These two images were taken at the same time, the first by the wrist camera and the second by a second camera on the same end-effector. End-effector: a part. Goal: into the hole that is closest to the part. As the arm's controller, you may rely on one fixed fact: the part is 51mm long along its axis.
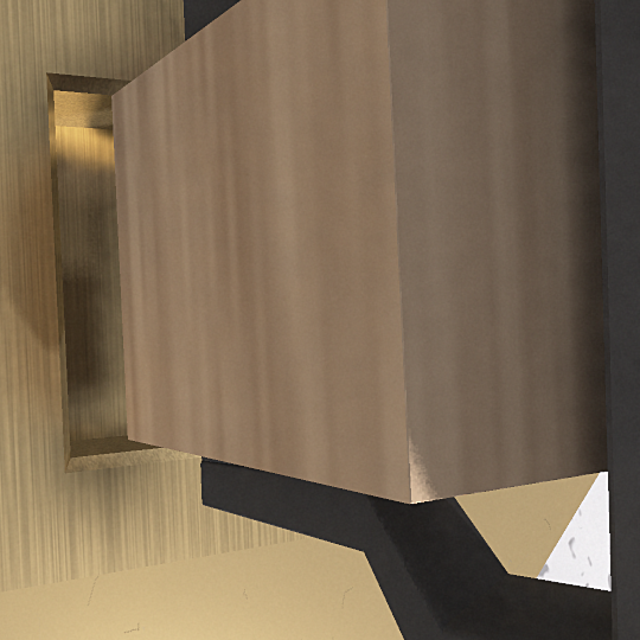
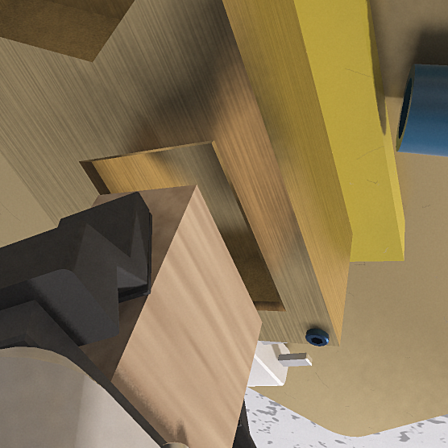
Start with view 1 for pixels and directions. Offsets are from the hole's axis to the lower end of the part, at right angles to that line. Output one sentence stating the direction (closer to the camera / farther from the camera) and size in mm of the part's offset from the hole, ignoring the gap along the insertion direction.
The part is 2 mm farther from the camera.
